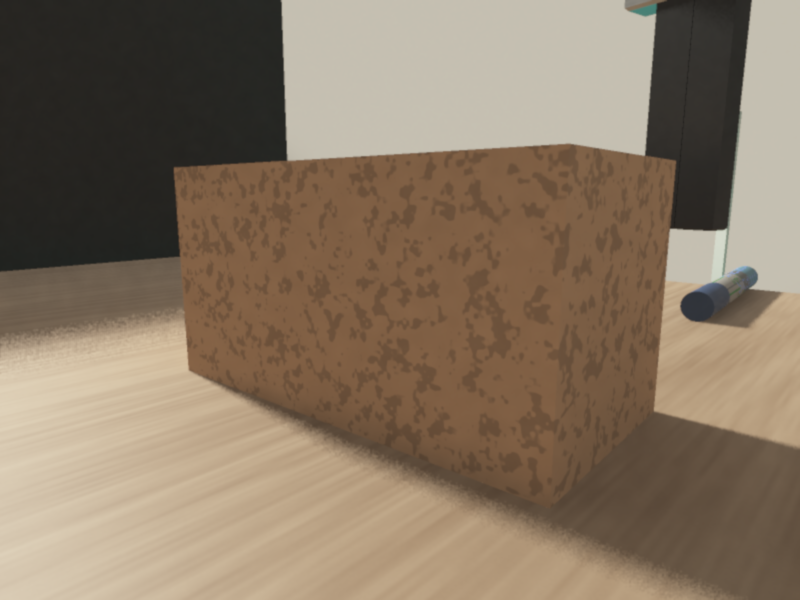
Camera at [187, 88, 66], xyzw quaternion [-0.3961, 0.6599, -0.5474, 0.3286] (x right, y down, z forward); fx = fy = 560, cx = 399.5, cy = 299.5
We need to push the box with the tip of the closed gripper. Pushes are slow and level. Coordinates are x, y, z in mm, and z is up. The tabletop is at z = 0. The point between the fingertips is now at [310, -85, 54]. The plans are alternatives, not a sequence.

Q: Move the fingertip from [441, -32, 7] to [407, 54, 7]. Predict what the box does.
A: It slides, and turns counterclockwise by about 40° (seen from above).

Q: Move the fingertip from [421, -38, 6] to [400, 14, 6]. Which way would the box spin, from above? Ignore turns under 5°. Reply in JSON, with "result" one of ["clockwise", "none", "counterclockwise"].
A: {"result": "counterclockwise"}

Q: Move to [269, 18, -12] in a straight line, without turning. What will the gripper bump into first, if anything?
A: The box

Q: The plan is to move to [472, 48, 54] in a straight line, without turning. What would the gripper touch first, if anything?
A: The box

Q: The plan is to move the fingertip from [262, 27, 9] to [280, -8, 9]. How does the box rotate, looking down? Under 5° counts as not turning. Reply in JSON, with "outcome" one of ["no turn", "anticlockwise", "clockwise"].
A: {"outcome": "anticlockwise"}

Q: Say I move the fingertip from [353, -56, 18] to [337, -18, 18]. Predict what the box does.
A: It slides, and turns clockwise by about 15° (seen from above).

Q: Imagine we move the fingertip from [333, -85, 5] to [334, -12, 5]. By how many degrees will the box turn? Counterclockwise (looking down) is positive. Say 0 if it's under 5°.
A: -14

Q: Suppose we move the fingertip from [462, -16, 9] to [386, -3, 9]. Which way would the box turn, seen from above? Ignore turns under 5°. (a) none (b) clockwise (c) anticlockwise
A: c

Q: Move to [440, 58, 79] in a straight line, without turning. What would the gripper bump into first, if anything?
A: The box
